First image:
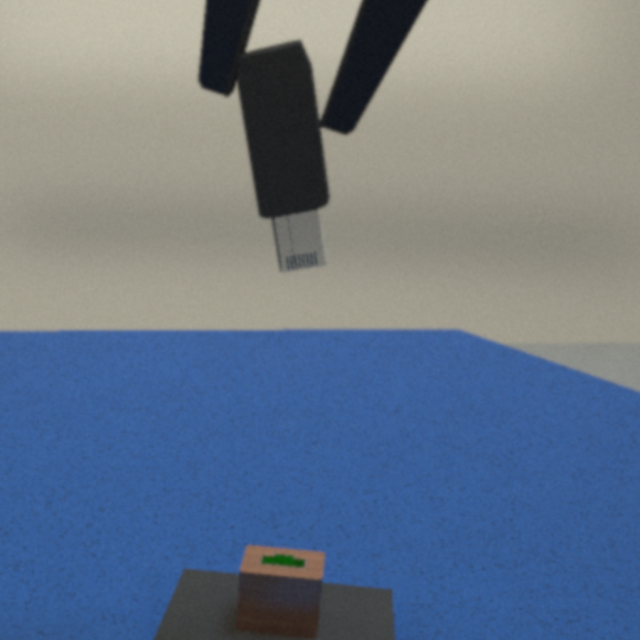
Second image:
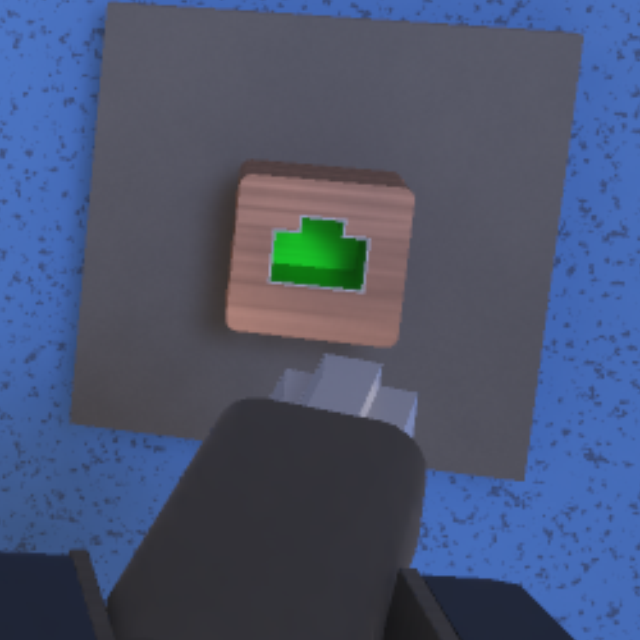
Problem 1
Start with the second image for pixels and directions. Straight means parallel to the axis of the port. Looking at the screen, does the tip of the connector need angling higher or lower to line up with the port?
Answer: Lower

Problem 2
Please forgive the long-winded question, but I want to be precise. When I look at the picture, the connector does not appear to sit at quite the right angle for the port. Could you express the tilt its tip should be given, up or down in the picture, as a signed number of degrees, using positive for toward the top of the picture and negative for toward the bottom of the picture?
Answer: -10°

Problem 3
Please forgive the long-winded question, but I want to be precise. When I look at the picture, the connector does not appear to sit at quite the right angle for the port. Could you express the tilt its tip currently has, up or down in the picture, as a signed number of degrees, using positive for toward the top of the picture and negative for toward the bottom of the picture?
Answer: +10°

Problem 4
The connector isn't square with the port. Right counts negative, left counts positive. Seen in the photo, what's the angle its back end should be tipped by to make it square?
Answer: -13°

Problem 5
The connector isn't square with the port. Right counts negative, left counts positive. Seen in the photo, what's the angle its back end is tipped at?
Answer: 13°

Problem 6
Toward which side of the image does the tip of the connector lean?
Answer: Right

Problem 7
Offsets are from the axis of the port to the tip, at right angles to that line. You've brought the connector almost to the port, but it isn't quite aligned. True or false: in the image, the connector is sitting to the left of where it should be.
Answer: True

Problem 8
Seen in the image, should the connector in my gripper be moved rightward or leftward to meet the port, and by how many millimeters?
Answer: Rightward, 1 mm
